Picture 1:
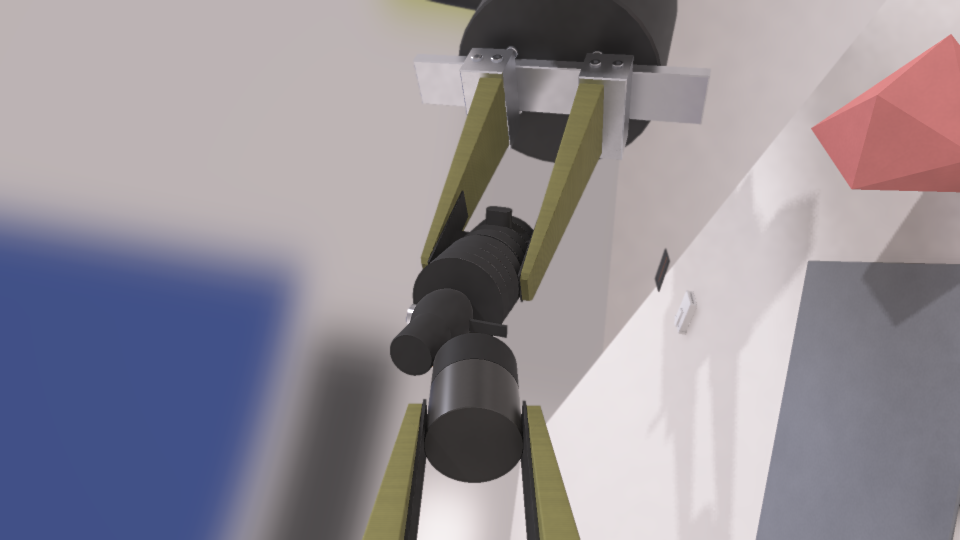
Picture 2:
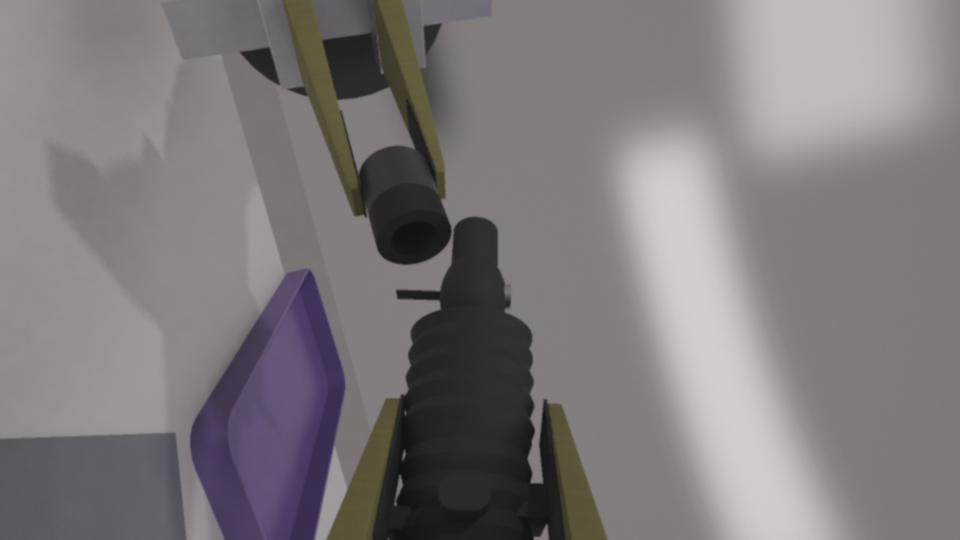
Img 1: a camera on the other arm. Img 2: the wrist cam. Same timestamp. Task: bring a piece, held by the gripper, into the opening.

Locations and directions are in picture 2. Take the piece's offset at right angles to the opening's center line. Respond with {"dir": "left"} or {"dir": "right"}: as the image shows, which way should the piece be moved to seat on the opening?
{"dir": "left"}
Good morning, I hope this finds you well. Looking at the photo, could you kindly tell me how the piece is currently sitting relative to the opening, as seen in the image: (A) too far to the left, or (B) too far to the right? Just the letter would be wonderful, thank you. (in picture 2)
B
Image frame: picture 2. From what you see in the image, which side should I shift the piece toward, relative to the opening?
The left
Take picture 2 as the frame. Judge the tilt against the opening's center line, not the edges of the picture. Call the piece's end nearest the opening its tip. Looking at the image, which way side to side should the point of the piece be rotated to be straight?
Left
